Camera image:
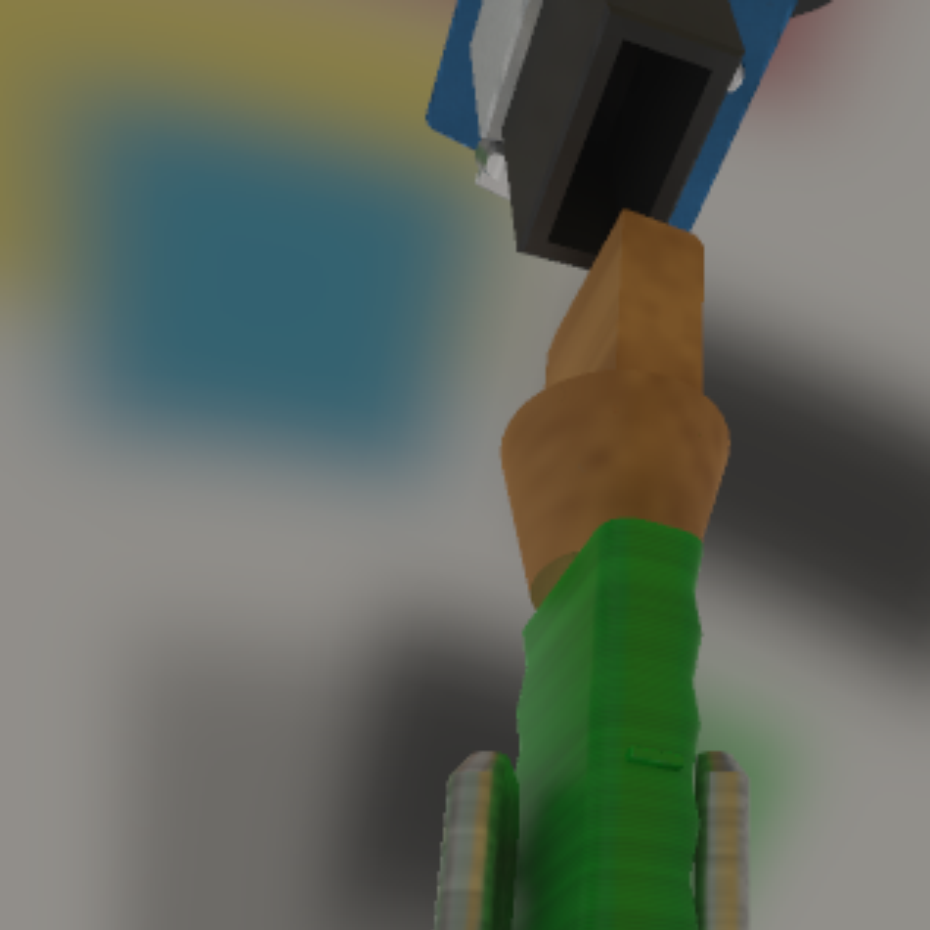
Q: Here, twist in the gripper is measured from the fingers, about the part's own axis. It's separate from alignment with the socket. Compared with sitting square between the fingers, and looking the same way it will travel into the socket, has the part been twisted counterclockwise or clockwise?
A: clockwise
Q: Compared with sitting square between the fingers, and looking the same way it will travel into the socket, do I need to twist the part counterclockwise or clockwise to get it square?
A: counterclockwise
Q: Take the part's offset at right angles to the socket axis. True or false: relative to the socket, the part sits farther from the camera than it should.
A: True
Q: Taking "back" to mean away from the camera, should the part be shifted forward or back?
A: forward
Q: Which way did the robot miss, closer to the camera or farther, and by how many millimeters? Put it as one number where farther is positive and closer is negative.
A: +9.4 mm
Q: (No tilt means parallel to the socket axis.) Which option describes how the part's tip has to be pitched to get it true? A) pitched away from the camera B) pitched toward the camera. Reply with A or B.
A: A
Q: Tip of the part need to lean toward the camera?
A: No
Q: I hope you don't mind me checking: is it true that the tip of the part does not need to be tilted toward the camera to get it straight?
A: Yes
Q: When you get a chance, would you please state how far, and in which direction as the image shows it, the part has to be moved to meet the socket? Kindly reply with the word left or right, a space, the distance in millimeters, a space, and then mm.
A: right 2.3 mm
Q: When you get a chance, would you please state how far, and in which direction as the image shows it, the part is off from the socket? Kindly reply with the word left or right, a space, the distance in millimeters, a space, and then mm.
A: left 2.3 mm
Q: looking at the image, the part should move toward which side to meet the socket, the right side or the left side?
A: the right side
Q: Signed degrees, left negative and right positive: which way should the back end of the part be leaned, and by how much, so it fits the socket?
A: +11°
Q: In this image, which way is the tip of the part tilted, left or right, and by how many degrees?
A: Right, 11 degrees
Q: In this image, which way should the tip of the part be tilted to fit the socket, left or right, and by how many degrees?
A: Left, 11 degrees
